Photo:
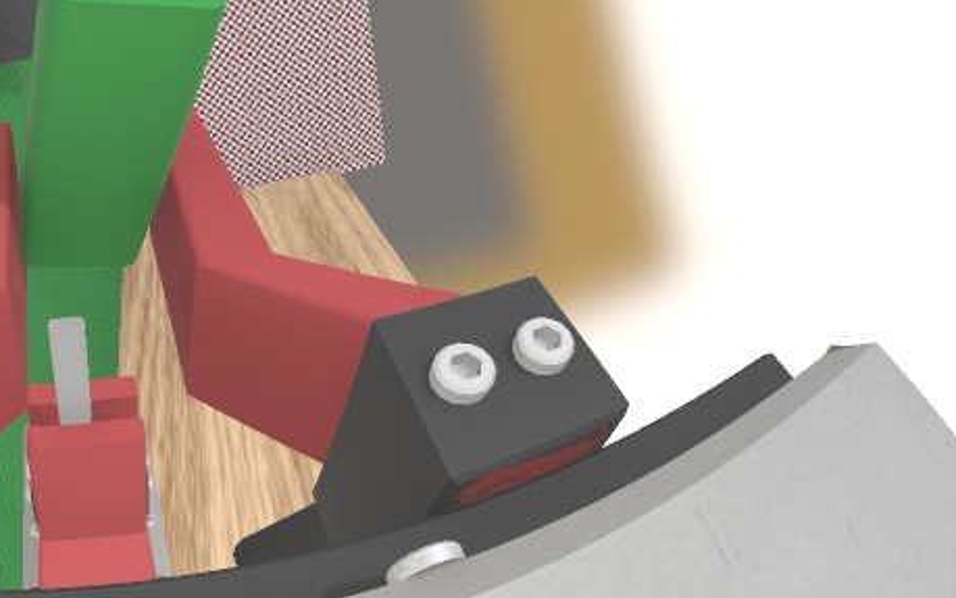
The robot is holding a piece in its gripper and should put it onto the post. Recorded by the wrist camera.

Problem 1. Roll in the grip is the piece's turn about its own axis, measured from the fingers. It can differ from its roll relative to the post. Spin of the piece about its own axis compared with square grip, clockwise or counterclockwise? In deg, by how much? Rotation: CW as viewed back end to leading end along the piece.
clockwise, 1 deg

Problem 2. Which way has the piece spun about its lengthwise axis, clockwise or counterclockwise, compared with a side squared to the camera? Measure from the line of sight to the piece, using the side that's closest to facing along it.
counterclockwise

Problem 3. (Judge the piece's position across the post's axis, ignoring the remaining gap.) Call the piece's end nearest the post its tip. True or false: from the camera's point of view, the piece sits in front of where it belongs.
True

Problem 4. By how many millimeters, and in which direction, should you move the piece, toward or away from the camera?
2 mm away from the camera

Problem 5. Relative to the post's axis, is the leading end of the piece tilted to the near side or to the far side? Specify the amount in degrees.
far side, 18 deg

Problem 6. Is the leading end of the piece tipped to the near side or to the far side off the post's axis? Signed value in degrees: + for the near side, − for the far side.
-18

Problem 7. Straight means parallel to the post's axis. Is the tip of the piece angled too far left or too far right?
Too far left

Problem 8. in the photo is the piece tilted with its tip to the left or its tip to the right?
left

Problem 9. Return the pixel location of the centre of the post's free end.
(66, 323)

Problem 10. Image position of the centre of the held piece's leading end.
(69, 246)

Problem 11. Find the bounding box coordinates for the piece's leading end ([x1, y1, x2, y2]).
[30, 224, 110, 269]

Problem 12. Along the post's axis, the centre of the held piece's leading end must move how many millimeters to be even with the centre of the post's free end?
19 mm

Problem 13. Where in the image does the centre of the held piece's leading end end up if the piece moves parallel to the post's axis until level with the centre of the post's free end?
(76, 330)
